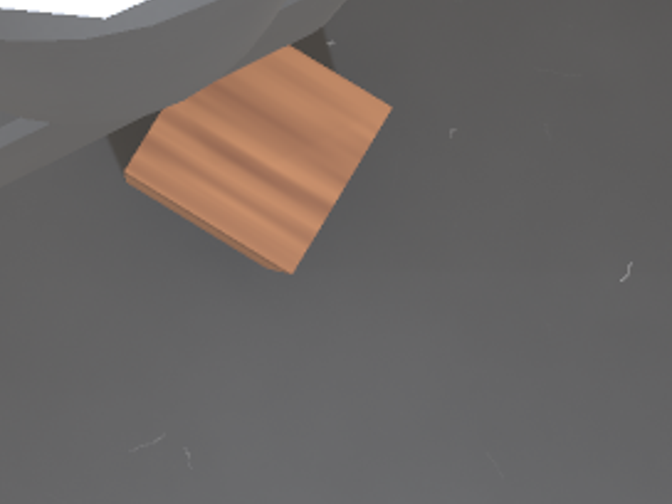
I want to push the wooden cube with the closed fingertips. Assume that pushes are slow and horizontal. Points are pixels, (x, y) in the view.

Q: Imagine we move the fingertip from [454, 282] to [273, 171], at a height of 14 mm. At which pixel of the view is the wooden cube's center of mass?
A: [247, 147]

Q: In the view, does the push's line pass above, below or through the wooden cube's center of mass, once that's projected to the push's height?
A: Through it

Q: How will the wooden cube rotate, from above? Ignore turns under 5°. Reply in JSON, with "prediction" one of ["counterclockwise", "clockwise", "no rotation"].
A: {"prediction": "no rotation"}
